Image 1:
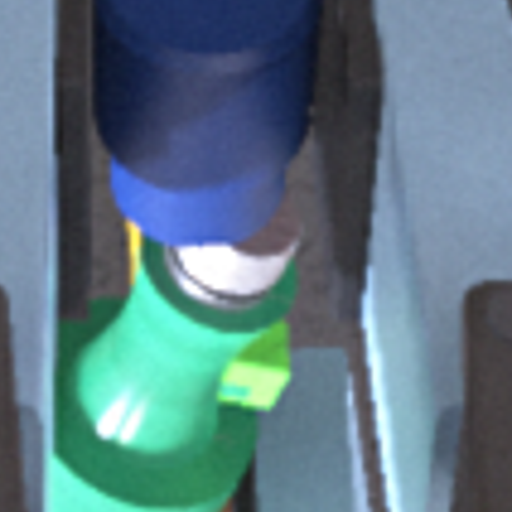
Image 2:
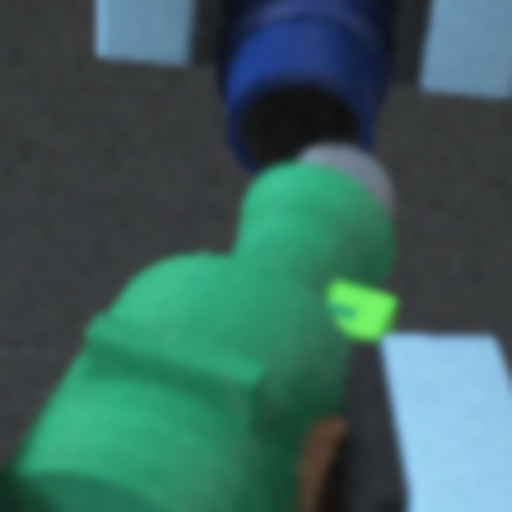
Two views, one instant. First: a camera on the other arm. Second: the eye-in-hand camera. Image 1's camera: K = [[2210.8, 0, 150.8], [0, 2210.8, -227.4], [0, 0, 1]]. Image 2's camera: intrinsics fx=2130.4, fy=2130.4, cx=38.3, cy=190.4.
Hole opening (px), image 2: [299, 131]
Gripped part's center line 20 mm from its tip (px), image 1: [168, 352]
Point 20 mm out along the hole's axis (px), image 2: [290, 277]
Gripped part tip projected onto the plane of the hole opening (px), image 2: [344, 147]
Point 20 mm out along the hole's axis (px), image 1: [190, 318]

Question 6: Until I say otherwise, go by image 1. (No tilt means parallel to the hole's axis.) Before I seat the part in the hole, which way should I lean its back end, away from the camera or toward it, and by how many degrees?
Away from the camera, by 5 degrees.
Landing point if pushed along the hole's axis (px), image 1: [251, 164]

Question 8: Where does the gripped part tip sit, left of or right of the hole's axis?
Right

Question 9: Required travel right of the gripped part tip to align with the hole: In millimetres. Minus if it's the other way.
-4

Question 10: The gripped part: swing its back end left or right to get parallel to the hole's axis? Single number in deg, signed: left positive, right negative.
-17
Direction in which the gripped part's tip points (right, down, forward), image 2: [0.42, -0.52, 0.74]
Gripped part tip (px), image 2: [343, 190]

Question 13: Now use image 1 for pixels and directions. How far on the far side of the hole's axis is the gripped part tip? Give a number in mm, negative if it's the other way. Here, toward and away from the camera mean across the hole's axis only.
2

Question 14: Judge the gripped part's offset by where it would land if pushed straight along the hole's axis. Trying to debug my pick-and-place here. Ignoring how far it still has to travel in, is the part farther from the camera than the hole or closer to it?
Farther
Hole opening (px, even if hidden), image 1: [197, 176]
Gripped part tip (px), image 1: [247, 210]
